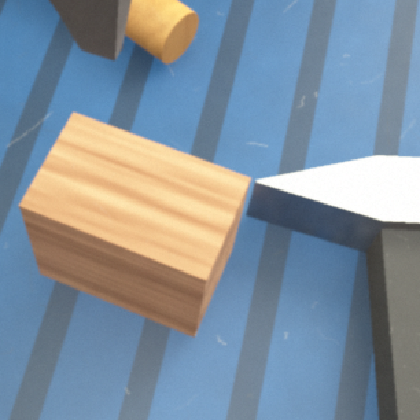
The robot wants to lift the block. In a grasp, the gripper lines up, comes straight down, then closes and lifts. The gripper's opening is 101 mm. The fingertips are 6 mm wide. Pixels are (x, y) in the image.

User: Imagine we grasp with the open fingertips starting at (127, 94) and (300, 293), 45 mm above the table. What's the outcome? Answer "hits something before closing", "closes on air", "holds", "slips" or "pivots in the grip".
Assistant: slips
